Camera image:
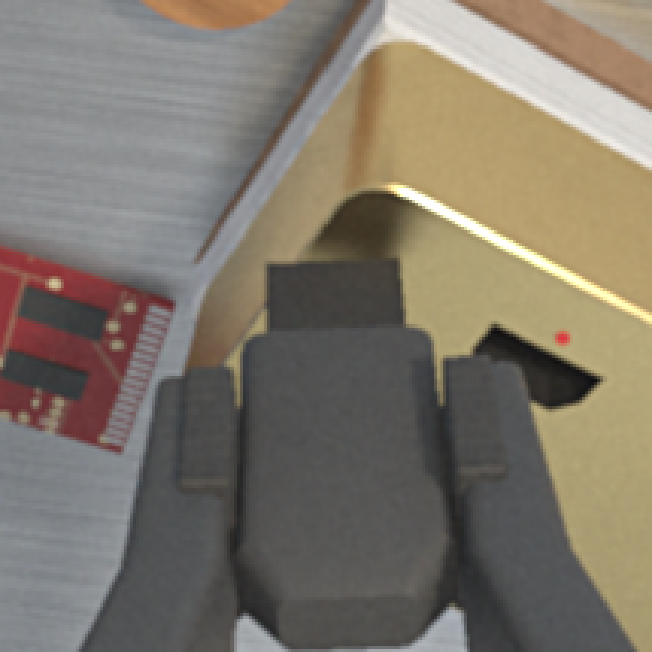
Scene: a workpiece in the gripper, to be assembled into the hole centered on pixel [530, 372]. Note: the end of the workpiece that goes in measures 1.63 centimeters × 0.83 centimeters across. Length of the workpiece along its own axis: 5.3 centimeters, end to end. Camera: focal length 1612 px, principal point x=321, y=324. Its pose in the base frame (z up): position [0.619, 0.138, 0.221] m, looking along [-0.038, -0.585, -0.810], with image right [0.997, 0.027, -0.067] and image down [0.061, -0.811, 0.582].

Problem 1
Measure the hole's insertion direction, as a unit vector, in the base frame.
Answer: [0.05, 0.09, -0.99]
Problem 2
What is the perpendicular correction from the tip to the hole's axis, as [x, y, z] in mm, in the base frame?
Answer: [25.5, -15.6, -0.2]
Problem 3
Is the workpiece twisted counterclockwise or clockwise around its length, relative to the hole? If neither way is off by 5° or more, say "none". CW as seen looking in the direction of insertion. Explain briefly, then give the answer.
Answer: Across its tip, its midline runs from x=267, y=288 to x=400, y=282
Matched to the hole, that would run from x=274, y=261 to x=391, y=310
So it's rolled about 31° counterclockwise
Answer: Counterclockwise
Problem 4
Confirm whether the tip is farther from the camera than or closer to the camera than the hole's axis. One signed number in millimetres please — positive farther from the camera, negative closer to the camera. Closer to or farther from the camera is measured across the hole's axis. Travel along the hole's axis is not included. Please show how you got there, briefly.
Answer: Tip at x=333, y=285, hole at x=530, y=372
Gap along the axis ≈ 4.9 mm
Pushed straight in, it lands at x=338, y=260
Its miss has a component of 92.9 px closer to the camera
Scale that way ≈ 6.0 px/mm
Offset = 92.9 / 6.0 = 15.5 mm
Answer: -15.5
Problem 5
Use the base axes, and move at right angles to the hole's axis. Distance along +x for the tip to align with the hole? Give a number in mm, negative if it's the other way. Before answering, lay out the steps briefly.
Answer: Move right ≈ 25.6 mm, along [1.00, -0.01, 0.05]
Move farther from the camera ≈ 15.5 mm, along [0.00, -1.00, -0.09]
x: 25.6 × 1.0 + 15.5 × 0.0 = 25.6 mm
Answer: 25.6
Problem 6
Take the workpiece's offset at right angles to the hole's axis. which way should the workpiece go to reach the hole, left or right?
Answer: right
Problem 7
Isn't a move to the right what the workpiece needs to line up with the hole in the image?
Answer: Yes
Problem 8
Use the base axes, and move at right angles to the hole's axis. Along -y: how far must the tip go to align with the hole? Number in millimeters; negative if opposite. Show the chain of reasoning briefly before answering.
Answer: Move right ≈ 25.6 mm, along [1.00, -0.01, 0.05]
Move farther from the camera ≈ 15.5 mm, along [0.00, -1.00, -0.09]
y: 25.6 × -0.01 + 15.5 × -1.0 = -15.8 mm
Answer: 15.8
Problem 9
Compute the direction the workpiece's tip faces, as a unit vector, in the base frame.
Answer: [-0.09, 0.06, -0.99]
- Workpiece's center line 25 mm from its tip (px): x=340, y=425
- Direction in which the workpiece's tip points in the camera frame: [-0.02, -0.63, 0.77]
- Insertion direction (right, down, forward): [0.12, -0.65, 0.75]
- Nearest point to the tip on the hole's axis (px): x=530, y=398
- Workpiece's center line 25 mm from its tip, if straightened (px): x=309, y=428
